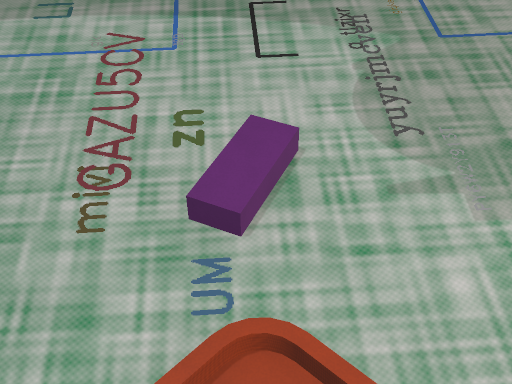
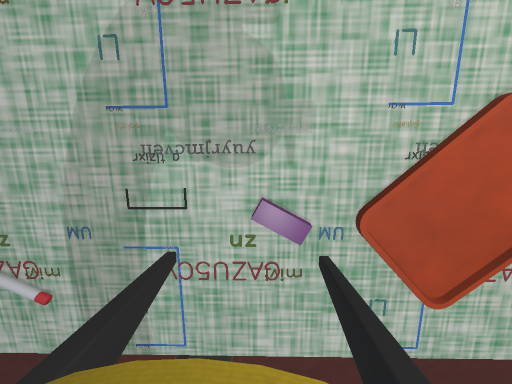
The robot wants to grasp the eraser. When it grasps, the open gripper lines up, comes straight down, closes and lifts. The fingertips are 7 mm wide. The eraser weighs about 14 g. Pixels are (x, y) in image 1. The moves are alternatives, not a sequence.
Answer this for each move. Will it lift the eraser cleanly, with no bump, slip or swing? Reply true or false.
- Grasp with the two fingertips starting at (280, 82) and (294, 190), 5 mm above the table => false
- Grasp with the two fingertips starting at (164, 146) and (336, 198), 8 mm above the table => true
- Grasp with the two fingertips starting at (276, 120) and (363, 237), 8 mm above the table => false
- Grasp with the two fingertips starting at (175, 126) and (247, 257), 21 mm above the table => false
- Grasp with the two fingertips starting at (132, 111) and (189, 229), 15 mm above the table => false
